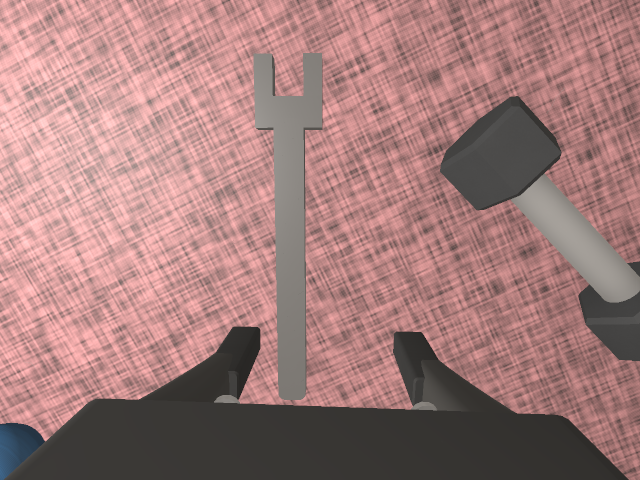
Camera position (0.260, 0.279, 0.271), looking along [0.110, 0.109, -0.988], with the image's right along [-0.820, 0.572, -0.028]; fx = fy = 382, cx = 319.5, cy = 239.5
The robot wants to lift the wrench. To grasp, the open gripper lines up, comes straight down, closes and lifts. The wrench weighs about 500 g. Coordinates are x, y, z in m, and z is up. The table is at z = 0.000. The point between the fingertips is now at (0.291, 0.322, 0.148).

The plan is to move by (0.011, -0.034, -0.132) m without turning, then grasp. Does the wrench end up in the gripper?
No

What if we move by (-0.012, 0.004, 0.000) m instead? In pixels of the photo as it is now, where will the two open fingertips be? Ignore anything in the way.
(296, 329) and (430, 333)

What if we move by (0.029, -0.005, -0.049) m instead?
(222, 321) and (317, 324)

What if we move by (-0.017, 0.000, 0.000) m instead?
(301, 311) and (436, 315)

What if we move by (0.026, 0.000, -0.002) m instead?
(202, 375) and (328, 380)
